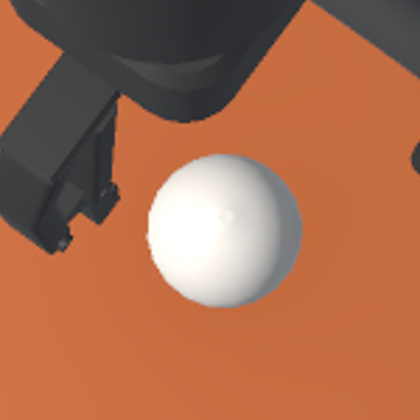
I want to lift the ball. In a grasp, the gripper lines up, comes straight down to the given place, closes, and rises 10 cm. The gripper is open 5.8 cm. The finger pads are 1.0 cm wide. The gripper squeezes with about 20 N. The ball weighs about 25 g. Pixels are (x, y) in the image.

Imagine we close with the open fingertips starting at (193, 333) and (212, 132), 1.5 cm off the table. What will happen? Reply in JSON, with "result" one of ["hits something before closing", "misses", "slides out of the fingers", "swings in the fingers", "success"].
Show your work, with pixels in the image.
Way in: clear.
The fingers overlap it by 2.8 cm from their tips.
Width at the pads: 4.2 cm
Once gripped, the pads press on it head-on.
Weight: about 25 g
Center of mass: (224, 231), 0.6 cm horizontally from the middle of where it's gripped
The pads can hold that.
Answer: {"result": "success"}
